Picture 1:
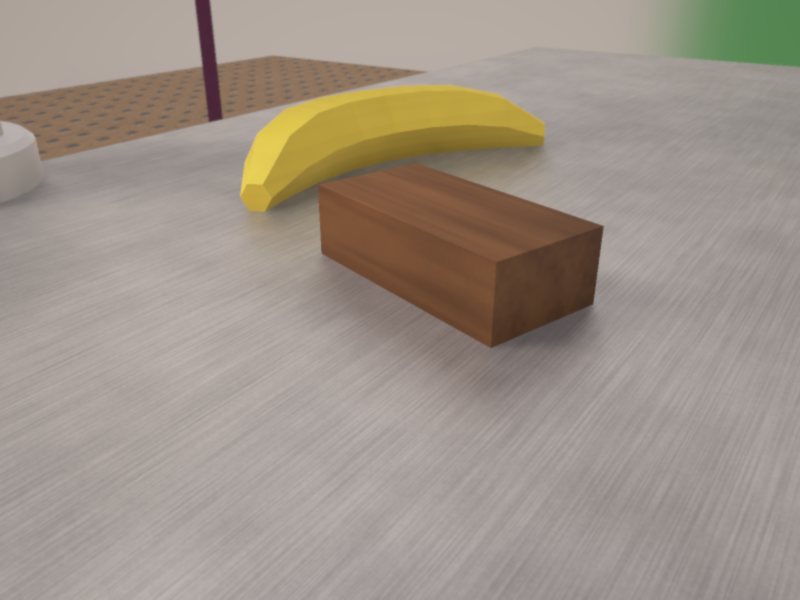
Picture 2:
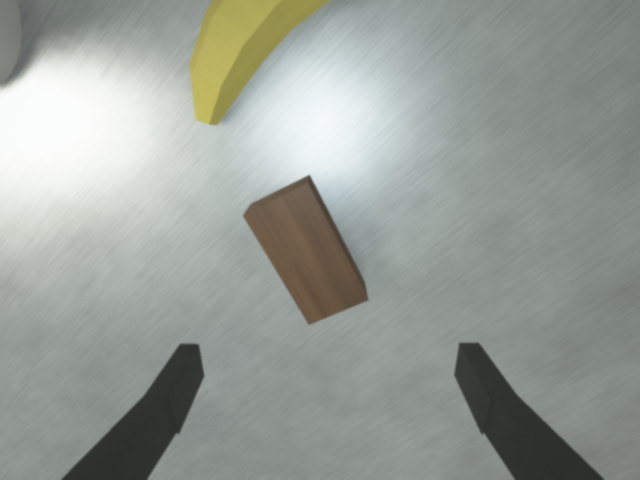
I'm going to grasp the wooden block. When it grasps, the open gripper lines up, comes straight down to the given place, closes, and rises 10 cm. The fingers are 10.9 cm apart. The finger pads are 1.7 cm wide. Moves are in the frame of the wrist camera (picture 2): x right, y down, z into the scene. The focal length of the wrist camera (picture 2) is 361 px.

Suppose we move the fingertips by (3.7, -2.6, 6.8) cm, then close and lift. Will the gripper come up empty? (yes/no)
yes
